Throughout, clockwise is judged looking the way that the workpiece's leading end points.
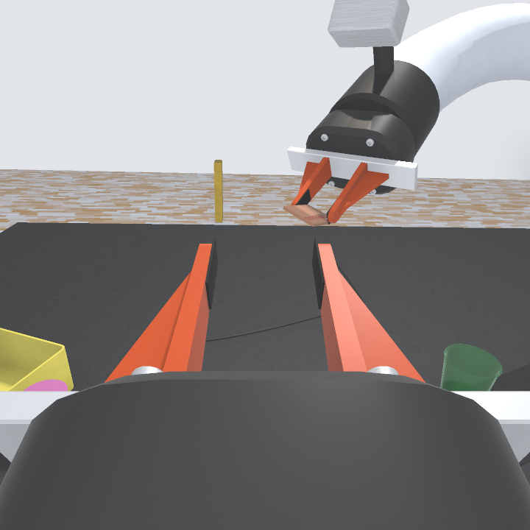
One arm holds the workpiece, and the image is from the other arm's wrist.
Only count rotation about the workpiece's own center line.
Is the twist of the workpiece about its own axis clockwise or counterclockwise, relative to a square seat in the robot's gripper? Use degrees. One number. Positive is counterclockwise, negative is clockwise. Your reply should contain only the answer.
15
